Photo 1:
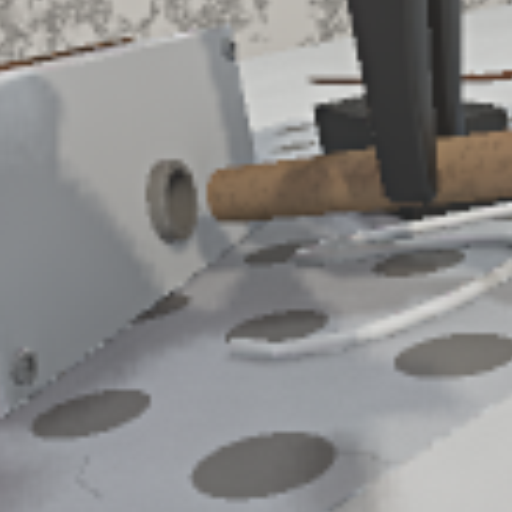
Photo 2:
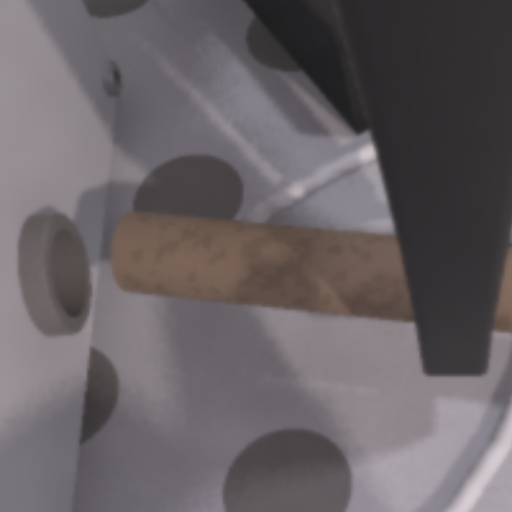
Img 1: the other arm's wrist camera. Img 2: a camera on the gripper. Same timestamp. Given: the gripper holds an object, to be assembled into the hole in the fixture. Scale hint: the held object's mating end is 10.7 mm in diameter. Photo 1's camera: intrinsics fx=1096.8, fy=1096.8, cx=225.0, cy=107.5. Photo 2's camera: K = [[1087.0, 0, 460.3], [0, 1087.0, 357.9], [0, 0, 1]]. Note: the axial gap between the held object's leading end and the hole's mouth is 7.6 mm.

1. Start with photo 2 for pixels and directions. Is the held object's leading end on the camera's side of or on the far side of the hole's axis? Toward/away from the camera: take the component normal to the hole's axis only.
far side

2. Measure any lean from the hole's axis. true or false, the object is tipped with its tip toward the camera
false

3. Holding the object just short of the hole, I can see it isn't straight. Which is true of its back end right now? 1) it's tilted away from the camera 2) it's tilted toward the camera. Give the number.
2

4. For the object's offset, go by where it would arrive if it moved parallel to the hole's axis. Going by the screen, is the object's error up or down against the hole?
The error is up on the screen.

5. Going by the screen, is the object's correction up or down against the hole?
The correction is down on the screen.
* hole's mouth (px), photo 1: [181, 199]
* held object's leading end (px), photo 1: [224, 196]
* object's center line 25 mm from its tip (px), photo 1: [333, 183]
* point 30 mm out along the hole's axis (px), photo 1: [329, 182]
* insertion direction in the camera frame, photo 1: [-0.91, 0.14, 0.39]
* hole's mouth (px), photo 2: [69, 273]
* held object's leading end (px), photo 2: [131, 251]
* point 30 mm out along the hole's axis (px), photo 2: [299, 251]
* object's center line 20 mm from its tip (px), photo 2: [275, 266]
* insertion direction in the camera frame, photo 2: [-1.00, 0.09, 0.03]
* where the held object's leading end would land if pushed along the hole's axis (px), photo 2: [74, 257]
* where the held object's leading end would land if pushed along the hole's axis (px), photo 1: [188, 200]
